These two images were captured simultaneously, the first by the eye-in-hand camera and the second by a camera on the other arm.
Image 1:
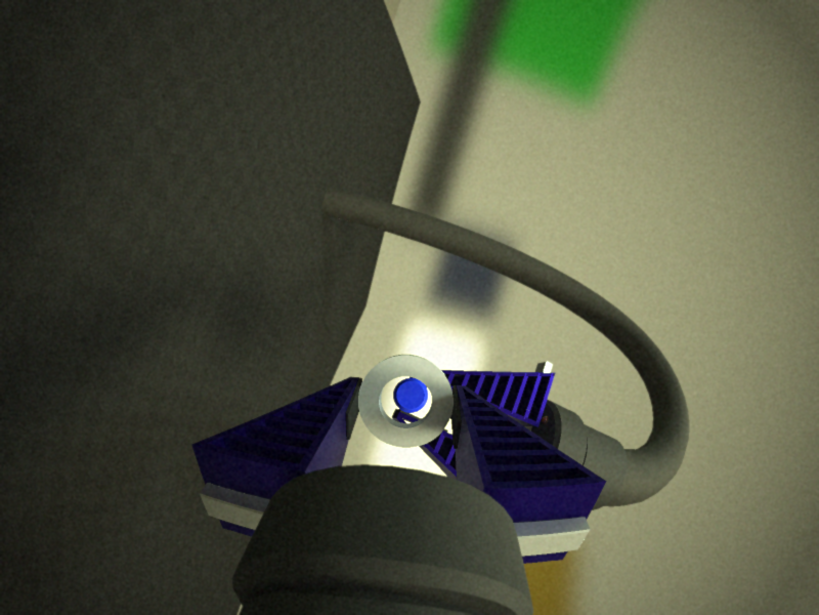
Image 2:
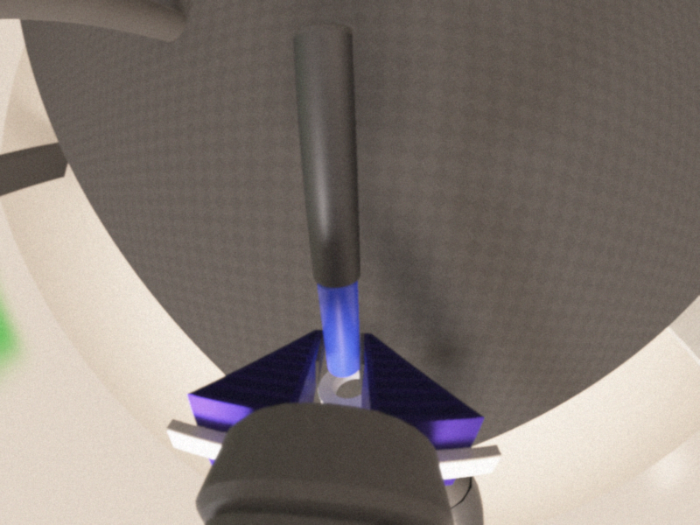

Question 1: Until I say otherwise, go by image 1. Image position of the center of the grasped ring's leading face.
[406, 399]

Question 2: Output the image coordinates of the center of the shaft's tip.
[410, 395]

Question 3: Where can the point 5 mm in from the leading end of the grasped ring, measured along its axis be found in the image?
[405, 401]

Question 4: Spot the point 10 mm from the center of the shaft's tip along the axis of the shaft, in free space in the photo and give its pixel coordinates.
[410, 394]

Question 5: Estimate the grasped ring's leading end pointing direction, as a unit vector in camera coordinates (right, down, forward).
[0.03, 0.08, 1.00]

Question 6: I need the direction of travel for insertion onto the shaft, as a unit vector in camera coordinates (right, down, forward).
[0.01, 0.28, 0.96]

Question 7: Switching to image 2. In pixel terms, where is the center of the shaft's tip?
[344, 367]

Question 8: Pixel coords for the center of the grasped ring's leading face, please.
[350, 383]

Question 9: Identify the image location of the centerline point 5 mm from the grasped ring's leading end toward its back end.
[352, 388]

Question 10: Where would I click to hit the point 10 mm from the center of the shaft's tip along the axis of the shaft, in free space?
[345, 377]

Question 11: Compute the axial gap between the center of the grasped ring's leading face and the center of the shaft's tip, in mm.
17.0 mm

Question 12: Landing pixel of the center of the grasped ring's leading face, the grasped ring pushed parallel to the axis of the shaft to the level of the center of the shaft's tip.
[349, 366]

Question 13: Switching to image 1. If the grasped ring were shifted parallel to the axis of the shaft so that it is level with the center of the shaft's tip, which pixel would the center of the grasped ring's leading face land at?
[406, 399]

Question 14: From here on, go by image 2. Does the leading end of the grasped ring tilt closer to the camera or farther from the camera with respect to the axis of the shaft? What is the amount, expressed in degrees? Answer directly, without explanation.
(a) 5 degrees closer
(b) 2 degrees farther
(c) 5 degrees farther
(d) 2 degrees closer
c

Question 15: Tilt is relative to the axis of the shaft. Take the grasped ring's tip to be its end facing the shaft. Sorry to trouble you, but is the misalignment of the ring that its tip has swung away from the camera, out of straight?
Yes

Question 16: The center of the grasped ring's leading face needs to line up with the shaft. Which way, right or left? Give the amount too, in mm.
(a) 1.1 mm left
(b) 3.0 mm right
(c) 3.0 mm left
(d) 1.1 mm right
c

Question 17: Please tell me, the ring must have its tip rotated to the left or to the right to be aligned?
To the right.

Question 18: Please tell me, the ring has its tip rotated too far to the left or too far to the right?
Too far to the left.
